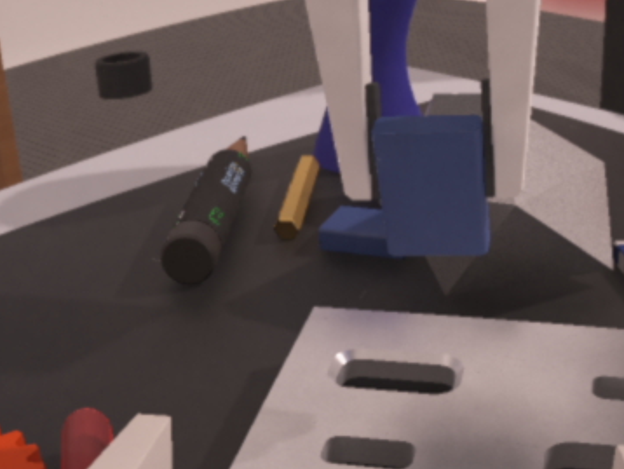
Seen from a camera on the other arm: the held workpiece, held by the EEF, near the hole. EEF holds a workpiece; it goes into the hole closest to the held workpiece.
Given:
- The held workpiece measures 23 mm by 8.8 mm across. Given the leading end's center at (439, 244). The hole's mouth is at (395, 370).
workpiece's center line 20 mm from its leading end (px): (431, 168)
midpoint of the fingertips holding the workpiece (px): (434, 196)
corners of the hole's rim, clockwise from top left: (344, 350), (458, 359), (450, 391), (331, 382)
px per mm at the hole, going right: 4.0
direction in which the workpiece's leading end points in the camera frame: [0.12, 0.75, 0.65]
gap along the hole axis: 35.5 mm
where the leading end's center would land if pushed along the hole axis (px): (438, 375)
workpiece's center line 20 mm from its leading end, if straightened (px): (439, 162)
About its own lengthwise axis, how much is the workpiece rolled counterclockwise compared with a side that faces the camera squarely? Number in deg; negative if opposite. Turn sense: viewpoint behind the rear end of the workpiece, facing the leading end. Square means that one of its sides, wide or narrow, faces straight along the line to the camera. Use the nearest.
-11
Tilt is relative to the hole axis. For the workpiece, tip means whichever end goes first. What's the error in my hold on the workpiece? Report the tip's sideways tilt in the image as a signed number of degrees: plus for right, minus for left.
5°
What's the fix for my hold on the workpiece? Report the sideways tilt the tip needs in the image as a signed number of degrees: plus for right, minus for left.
-5°
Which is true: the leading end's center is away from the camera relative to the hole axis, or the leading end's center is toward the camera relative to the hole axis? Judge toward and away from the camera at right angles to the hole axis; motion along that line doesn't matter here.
toward
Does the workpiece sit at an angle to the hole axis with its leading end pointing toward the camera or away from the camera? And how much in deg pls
8° away
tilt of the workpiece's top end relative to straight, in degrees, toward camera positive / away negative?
+8°
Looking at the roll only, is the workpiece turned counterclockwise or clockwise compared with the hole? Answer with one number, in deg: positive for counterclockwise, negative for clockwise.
0
